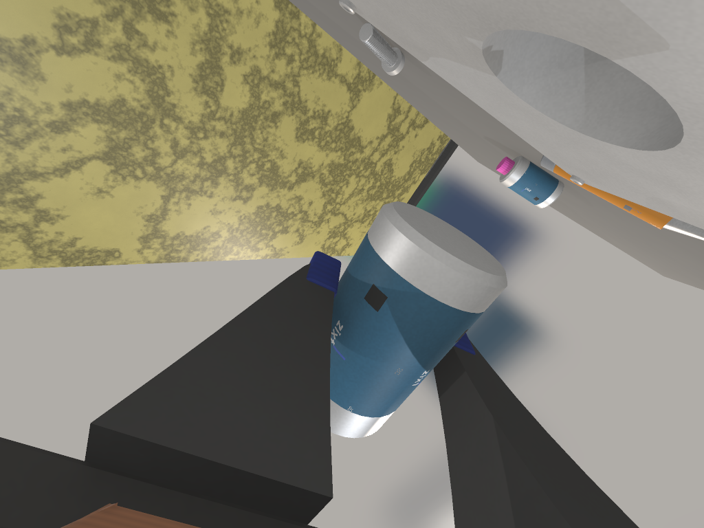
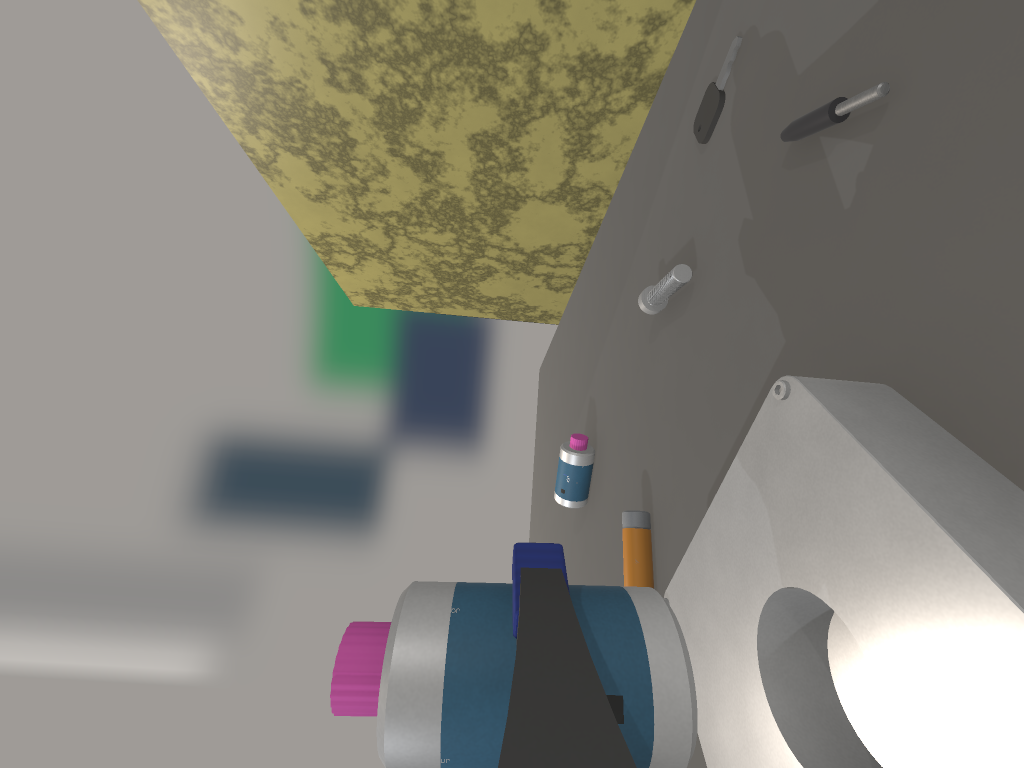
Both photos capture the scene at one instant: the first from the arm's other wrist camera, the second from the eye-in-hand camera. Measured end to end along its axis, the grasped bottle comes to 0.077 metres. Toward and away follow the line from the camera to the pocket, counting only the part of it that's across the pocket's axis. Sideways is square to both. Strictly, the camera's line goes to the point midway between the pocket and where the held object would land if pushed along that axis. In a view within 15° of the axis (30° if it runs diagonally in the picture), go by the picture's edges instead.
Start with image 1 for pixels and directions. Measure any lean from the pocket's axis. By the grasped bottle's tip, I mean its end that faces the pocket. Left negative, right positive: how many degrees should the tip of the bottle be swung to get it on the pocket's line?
3°
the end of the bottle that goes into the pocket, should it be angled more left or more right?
right
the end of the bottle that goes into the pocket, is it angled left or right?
left
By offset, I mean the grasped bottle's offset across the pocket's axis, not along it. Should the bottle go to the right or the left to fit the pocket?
It should go to the right.
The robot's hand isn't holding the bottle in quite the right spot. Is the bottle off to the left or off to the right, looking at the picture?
It's off to the left.
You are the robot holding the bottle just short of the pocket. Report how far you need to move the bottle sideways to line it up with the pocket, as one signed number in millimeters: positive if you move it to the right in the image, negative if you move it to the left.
+1.5 mm
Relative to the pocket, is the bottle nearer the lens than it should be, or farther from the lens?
Nearer
